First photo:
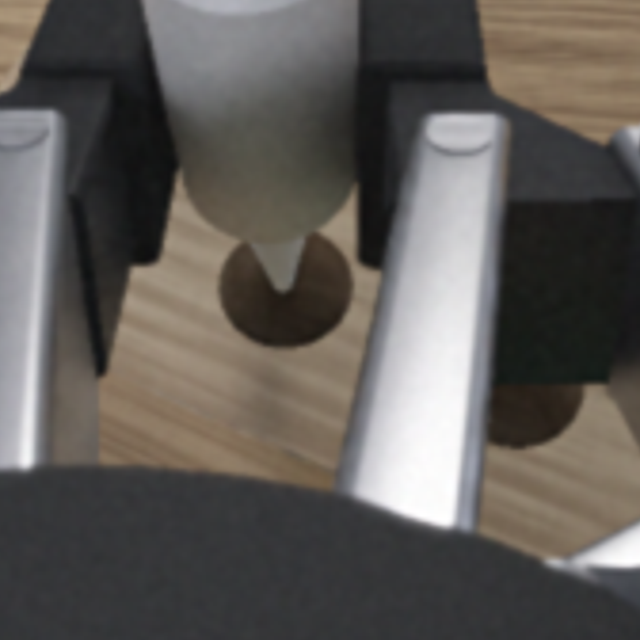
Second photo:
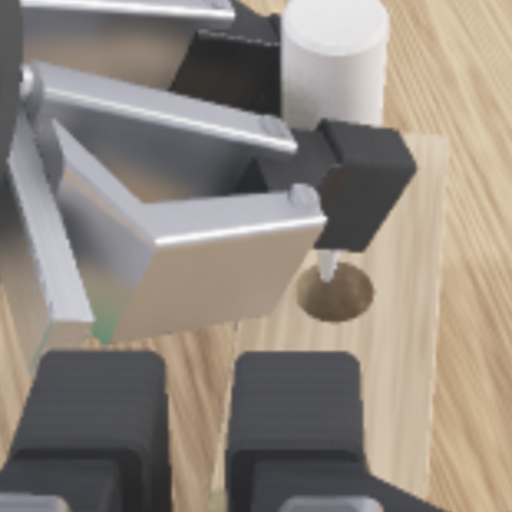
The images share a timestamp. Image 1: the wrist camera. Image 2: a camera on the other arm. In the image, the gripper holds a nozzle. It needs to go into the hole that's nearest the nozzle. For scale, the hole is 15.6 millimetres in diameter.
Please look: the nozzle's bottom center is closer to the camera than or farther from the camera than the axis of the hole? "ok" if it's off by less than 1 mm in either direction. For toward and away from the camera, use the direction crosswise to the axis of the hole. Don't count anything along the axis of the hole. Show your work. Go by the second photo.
The second photo: bottom at (326, 277), hole at (334, 291)
The first photo: bottom at (282, 282), hole at (285, 285)
Let g be the gap along the axis, d the offset away from the second photo's camera, and s the offset to the right in the second photo
s ≈ -1.6 mm
In the second photo it looks 2.6 mm out along the axis: 0.64 g + 0.77 d = 2.6
In the first photo it looks -0.3 mm across the axis (right is positive): -0.88 d + 0.48 s = -0.3
Solving: g = 4.7 mm, d = -0.5 mm
So: ok
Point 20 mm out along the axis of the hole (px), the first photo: (276, 206)
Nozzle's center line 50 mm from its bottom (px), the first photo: (254, 25)
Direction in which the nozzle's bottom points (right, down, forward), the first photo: [0.00, 0.57, 0.82]
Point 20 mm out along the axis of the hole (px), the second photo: (336, 222)
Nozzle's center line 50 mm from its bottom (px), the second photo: (333, 82)
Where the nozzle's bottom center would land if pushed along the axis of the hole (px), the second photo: (325, 293)
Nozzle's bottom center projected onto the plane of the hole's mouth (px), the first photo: (284, 299)

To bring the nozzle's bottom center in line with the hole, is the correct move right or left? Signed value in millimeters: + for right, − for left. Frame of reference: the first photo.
+0.3
